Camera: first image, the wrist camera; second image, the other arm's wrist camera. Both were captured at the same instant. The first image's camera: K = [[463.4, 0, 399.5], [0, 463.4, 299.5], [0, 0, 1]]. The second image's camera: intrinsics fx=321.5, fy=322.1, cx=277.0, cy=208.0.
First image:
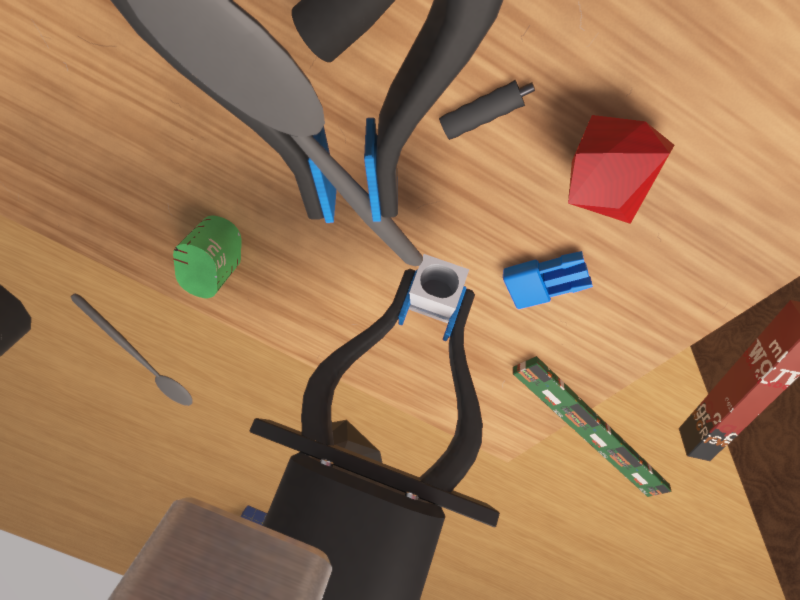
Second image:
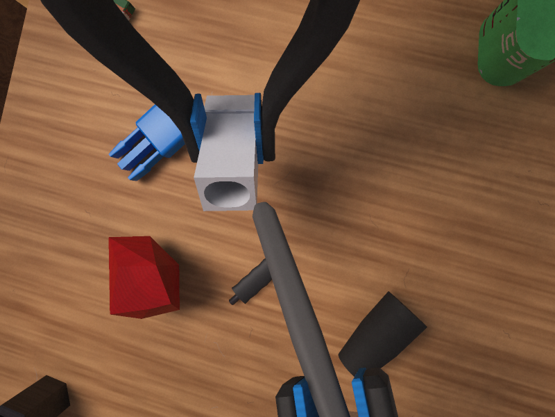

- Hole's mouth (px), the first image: [439, 281]
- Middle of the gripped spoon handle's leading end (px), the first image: [415, 261]
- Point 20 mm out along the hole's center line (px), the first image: [442, 270]
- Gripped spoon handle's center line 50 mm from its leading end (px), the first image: [372, 213]
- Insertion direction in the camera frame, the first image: [0.04, 0.14, 0.99]
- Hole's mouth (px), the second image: [227, 194]
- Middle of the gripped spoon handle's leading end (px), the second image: [261, 205]
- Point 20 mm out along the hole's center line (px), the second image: [221, 243]
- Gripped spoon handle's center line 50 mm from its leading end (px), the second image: [310, 347]
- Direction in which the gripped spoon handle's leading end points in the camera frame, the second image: [-0.28, -0.72, 0.63]
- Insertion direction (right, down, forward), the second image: [-0.01, -0.76, 0.65]
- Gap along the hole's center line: 1.7 mm
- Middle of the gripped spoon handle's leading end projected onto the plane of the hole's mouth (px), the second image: [261, 202]
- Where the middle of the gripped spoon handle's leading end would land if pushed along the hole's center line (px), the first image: [415, 262]
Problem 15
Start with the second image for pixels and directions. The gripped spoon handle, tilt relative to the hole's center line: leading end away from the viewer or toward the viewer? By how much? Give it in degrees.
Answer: Away, 3 degrees
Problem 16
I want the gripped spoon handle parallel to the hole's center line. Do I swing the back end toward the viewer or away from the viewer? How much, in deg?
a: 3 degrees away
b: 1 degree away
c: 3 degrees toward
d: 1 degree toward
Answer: a
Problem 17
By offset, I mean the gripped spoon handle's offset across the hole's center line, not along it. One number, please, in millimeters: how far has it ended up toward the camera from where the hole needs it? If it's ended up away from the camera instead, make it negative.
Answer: -2.5 mm
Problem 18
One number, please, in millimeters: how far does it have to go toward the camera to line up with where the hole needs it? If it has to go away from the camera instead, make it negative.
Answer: +2.5 mm
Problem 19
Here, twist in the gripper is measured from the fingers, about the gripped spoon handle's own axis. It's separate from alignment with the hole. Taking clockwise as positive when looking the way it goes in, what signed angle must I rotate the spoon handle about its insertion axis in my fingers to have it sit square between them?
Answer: -22°
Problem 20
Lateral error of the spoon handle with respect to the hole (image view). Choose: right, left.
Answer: Right
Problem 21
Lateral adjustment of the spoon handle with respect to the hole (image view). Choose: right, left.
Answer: Left
